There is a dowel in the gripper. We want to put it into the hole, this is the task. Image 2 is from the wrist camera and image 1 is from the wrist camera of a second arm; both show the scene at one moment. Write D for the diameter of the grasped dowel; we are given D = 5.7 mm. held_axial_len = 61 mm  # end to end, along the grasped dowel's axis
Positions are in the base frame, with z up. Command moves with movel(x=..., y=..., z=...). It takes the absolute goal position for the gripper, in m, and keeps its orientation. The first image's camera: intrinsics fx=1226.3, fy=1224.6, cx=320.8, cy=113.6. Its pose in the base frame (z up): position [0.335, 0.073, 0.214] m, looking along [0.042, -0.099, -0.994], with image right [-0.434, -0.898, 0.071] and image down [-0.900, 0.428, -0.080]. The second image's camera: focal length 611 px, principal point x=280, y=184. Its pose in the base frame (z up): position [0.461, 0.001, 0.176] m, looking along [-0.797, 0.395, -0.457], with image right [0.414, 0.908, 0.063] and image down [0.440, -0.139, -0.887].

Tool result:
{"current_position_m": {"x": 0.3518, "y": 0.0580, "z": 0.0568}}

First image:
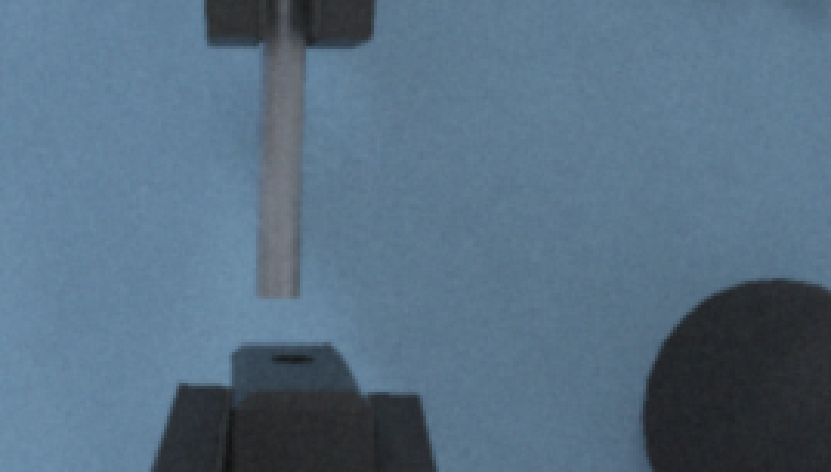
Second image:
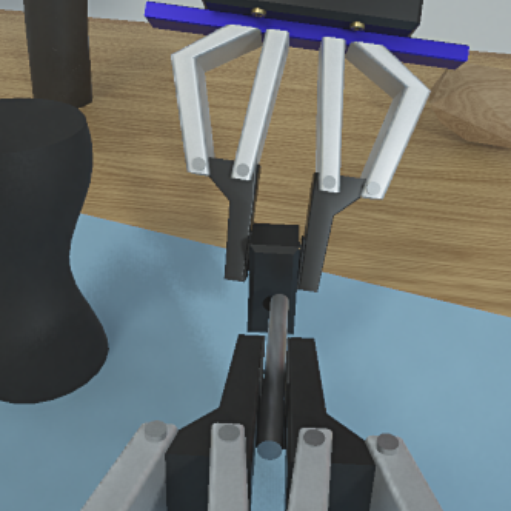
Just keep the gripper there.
movel(x=0.3518, y=0.0580, z=0.0568)
